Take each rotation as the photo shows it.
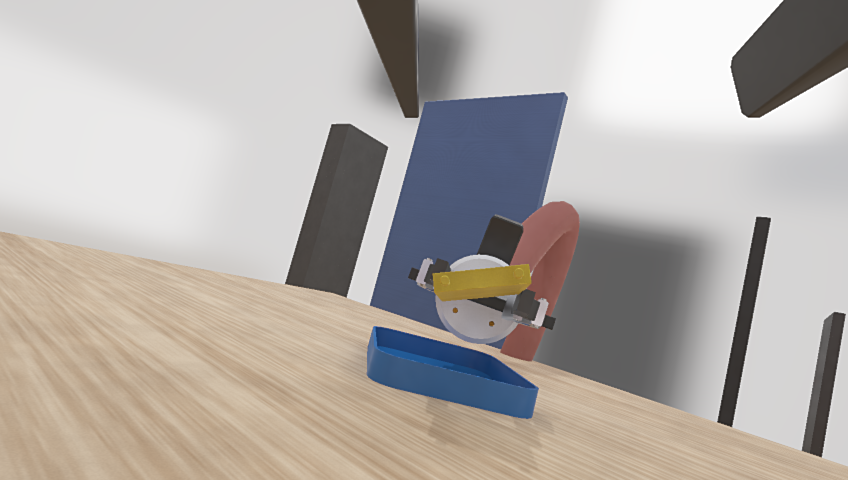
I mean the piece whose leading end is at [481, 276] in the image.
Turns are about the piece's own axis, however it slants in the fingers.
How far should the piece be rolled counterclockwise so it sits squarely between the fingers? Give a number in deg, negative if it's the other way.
-25.3
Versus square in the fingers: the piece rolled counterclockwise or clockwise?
counterclockwise
